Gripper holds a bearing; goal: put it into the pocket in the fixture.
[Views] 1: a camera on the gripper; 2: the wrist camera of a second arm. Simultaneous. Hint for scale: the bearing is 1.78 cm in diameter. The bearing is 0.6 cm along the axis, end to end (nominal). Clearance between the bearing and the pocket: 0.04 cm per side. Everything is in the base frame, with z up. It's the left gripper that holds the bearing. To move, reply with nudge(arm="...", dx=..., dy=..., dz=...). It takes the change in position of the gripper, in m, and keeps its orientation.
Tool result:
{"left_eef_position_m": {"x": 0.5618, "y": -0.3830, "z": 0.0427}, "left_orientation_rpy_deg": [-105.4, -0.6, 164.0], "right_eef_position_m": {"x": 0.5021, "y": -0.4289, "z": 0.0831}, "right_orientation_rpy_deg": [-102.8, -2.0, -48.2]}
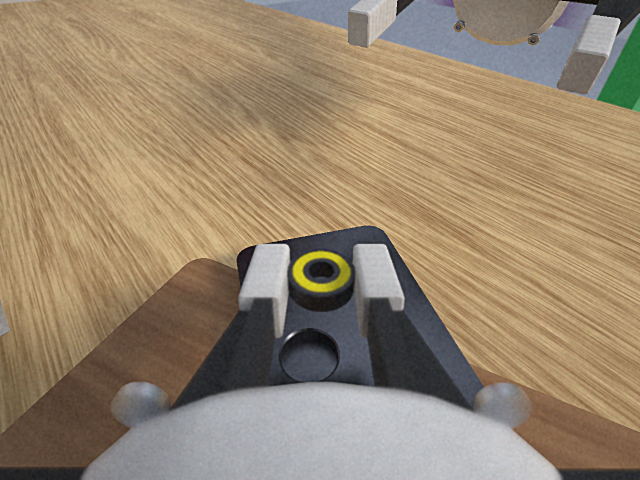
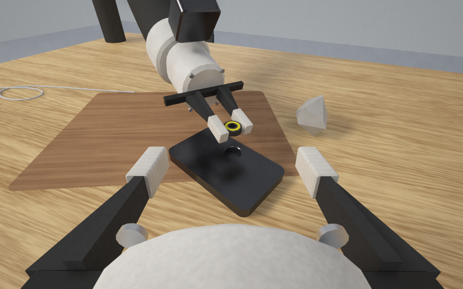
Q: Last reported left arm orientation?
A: [-105.4, -0.6, 164.0]
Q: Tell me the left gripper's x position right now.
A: 0.5618
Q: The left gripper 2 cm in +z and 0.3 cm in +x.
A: nudge(arm="left", dx=0.0030, dy=0.0000, dz=0.0200)
